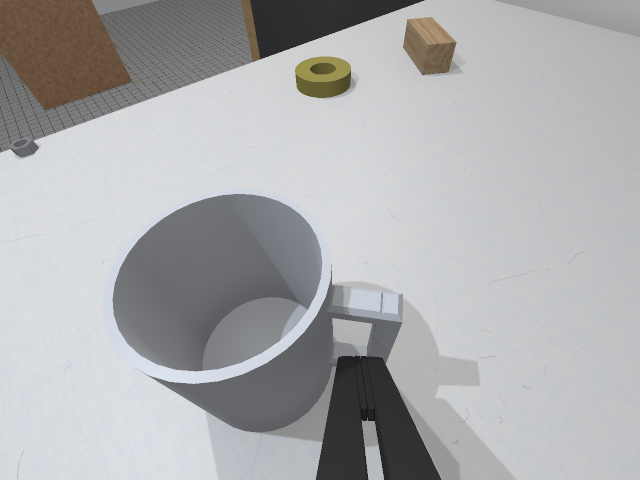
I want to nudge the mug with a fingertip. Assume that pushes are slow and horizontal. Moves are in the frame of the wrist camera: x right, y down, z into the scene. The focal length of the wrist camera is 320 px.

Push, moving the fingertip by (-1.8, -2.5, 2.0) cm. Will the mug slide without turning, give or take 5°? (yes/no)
no

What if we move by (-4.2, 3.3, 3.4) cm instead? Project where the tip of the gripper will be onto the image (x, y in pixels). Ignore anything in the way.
(271, 398)

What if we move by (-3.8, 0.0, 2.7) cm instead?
(277, 341)
